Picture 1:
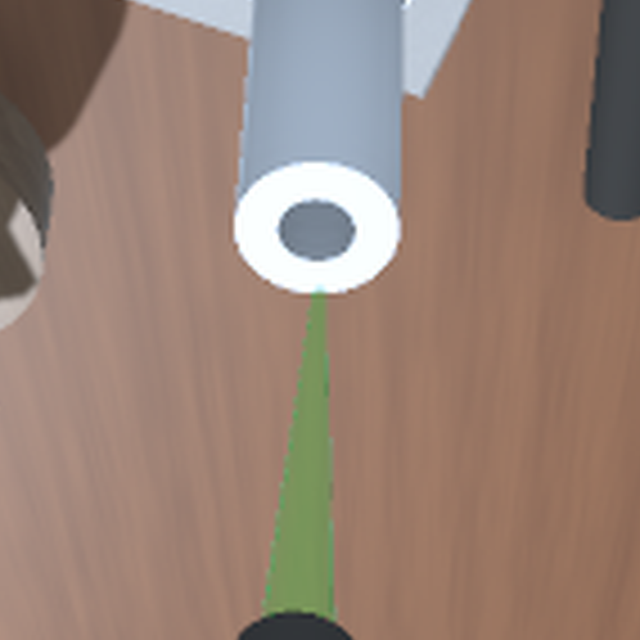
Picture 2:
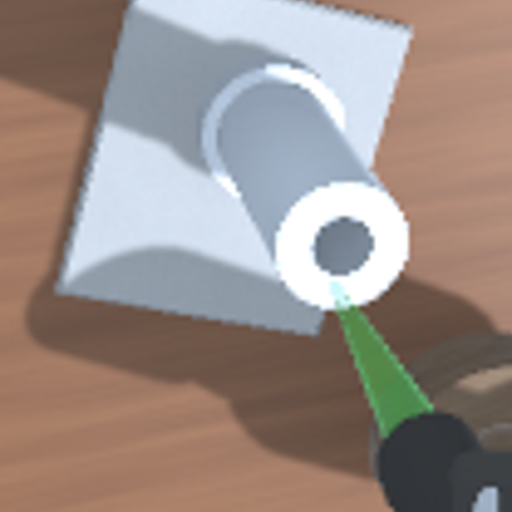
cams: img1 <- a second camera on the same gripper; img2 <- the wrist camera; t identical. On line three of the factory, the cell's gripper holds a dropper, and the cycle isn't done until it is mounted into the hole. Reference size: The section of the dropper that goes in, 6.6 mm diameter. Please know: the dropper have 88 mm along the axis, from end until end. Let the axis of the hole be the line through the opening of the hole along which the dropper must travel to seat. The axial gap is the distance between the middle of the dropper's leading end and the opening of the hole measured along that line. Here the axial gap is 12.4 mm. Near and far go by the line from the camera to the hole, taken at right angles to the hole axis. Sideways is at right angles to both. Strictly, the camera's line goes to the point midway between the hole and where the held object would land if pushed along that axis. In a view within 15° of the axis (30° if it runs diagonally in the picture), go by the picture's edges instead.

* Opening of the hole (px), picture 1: x=316, y=230
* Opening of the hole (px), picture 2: x=342, y=246
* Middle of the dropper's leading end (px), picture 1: x=319, y=291
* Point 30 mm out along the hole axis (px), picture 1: x=304, y=461
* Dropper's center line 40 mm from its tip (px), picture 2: x=422, y=448
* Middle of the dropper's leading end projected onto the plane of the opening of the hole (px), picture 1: x=324, y=199
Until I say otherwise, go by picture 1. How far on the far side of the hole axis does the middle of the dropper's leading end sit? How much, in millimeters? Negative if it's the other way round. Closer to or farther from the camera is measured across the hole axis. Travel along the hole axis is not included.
-4.0
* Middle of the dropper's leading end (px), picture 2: x=333, y=285
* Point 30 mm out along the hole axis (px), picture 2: x=405, y=349
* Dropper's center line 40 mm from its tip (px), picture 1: x=297, y=630
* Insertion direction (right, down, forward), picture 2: [-0.33, -0.41, 0.85]
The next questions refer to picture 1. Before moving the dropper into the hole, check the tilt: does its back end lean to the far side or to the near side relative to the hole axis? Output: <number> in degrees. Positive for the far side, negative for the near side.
0
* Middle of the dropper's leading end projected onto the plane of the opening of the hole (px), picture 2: x=311, y=245
